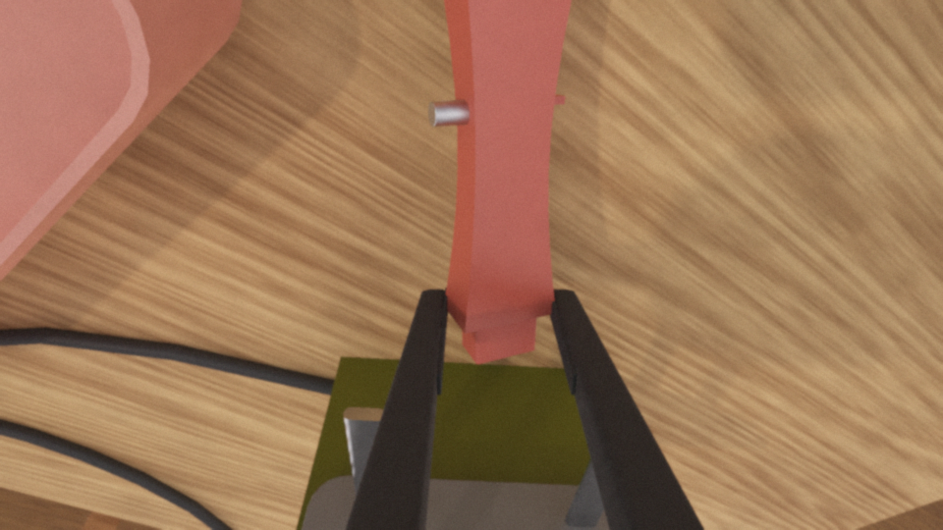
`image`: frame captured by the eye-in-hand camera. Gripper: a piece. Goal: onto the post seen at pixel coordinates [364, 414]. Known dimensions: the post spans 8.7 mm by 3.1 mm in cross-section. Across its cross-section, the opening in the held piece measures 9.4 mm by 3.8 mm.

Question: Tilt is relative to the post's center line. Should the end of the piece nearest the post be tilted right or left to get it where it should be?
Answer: left

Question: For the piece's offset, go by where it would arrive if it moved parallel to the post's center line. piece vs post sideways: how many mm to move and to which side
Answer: 29 mm, left

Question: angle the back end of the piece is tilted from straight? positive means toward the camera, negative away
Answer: -16°

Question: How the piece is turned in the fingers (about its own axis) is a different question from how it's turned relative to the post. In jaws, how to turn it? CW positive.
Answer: +23°

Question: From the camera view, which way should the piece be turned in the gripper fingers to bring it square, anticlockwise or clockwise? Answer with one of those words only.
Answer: clockwise

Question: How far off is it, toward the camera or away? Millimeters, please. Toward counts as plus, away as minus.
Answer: -18 mm

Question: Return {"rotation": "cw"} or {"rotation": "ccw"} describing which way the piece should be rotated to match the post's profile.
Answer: {"rotation": "cw"}

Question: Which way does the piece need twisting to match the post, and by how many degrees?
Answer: Clockwise, 23°
